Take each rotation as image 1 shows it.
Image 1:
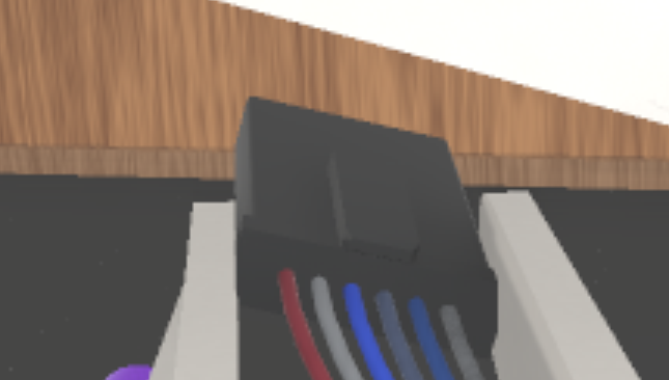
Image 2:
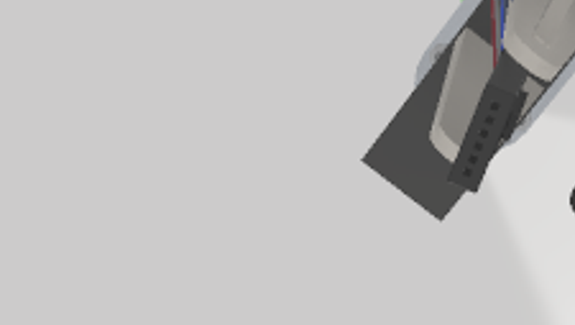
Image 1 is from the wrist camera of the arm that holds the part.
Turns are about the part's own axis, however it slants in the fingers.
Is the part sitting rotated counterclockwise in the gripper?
No
